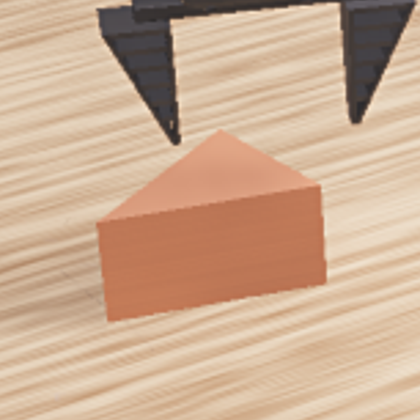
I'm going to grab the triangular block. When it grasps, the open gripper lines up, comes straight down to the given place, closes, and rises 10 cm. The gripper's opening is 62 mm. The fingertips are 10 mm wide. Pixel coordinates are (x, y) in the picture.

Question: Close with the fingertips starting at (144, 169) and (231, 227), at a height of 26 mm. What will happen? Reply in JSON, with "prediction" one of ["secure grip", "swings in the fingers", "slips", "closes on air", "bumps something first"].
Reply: {"prediction": "bumps something first"}
